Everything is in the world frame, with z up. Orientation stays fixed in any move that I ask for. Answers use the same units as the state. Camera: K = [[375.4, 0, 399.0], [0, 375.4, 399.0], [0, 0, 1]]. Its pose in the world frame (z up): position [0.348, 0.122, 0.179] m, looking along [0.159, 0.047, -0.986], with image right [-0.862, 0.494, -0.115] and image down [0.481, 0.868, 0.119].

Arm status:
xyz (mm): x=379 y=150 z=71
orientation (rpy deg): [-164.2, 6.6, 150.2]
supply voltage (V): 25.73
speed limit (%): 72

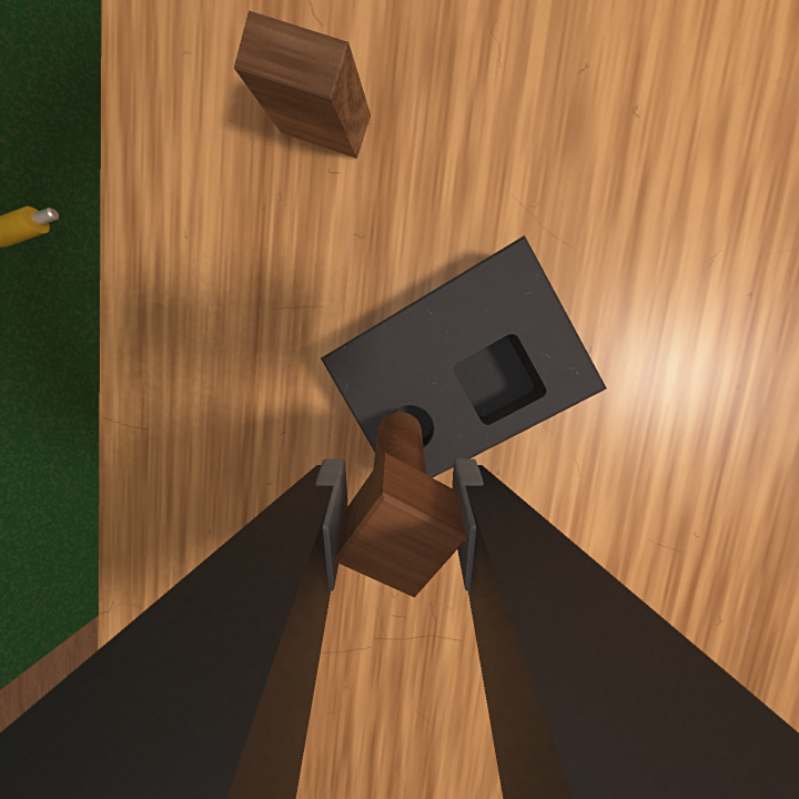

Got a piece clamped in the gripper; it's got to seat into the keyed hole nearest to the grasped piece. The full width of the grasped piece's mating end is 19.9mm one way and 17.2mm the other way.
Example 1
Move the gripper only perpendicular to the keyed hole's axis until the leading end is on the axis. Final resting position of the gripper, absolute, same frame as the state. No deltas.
x=375 y=151 z=71
